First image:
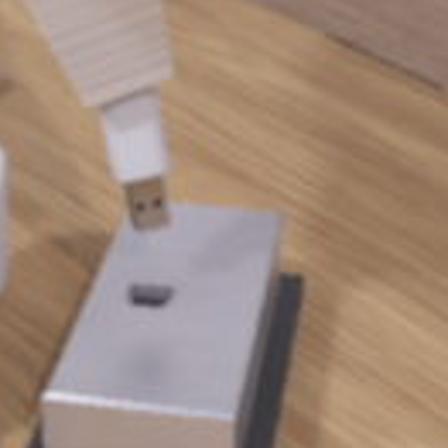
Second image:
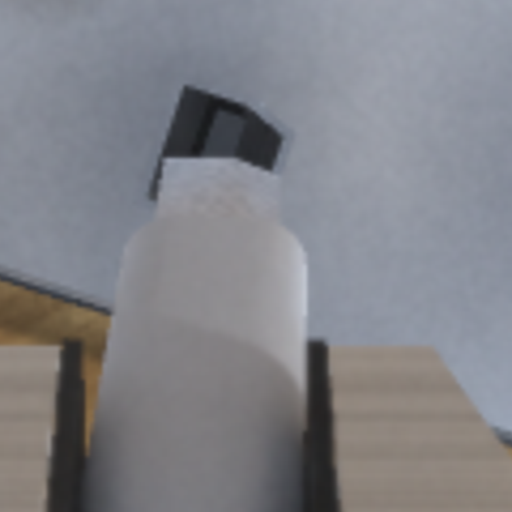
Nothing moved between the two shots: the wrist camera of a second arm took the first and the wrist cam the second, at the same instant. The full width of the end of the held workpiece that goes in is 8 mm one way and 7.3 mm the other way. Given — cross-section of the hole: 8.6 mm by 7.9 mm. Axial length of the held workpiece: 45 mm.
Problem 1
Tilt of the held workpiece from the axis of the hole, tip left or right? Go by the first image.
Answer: right
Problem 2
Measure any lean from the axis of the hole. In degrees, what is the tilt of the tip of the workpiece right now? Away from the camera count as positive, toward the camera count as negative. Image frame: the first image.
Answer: -2°
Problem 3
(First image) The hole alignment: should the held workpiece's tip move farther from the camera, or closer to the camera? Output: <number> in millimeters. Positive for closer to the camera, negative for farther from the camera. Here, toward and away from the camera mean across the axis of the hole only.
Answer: 0
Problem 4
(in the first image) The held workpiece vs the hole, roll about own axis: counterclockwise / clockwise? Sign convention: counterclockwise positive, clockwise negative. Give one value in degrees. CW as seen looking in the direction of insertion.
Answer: 19
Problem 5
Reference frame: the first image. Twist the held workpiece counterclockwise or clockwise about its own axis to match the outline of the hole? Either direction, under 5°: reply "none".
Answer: clockwise
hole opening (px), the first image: (149, 296)
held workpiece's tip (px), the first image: (151, 223)
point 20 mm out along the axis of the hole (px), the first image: (151, 209)
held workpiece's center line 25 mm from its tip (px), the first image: (128, 108)
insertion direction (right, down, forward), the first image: [-0.04, 0.91, 0.42]
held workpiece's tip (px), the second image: (222, 214)
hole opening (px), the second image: (217, 158)
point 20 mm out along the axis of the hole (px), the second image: (222, 228)
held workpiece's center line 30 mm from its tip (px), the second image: (199, 464)
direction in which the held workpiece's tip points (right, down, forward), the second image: [0.04, -0.27, 0.96]
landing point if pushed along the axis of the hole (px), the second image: (218, 157)
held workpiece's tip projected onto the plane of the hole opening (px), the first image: (150, 296)
